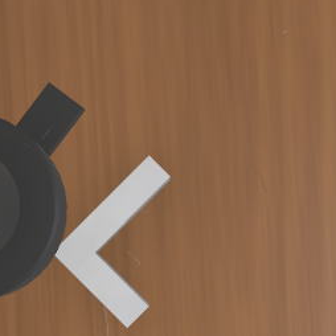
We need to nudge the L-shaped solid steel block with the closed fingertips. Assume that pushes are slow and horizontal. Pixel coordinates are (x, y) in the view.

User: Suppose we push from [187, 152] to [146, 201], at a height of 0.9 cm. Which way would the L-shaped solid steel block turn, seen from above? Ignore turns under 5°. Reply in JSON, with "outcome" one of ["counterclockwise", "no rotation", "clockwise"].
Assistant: {"outcome": "no rotation"}
